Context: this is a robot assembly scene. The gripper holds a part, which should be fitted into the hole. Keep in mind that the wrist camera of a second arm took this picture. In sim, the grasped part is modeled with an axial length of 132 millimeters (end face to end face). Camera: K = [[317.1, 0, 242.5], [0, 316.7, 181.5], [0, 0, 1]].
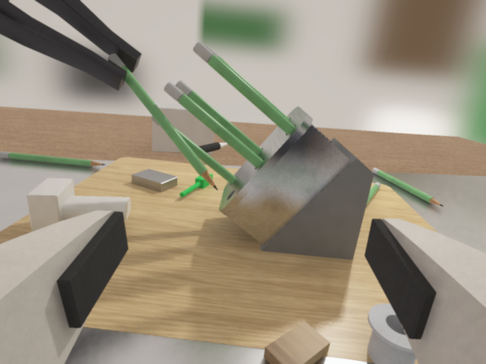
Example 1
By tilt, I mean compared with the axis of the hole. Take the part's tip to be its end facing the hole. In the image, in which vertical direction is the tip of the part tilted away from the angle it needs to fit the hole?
Down
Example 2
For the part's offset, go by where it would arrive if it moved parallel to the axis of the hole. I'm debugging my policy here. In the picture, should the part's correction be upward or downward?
Upward
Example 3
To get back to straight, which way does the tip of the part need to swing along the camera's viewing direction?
Away from the camera
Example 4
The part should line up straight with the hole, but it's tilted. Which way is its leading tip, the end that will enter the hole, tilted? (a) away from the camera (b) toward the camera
b
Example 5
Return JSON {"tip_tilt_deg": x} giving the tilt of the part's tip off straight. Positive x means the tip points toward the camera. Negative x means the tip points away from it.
{"tip_tilt_deg": 9}
